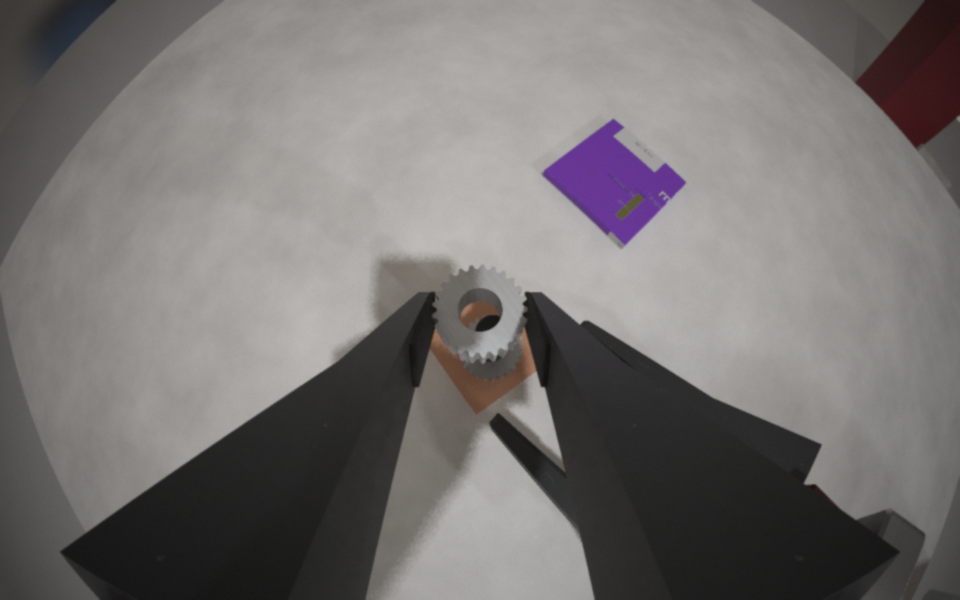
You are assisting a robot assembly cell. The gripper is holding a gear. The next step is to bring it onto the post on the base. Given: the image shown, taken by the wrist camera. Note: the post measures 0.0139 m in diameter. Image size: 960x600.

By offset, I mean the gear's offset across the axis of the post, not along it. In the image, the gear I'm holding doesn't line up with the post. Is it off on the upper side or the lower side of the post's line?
upper
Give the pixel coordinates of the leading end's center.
(479,320)
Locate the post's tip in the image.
(493,332)
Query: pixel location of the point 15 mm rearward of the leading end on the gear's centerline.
(480,310)
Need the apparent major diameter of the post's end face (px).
36 px
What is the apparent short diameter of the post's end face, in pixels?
35 px
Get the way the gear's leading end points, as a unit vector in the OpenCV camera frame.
[0.00, 0.27, 0.96]
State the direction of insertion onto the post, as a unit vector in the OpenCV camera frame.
[0.00, 0.27, 0.96]
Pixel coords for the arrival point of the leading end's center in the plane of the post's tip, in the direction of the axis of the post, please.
(479,327)
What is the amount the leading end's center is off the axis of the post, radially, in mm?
5.4 mm
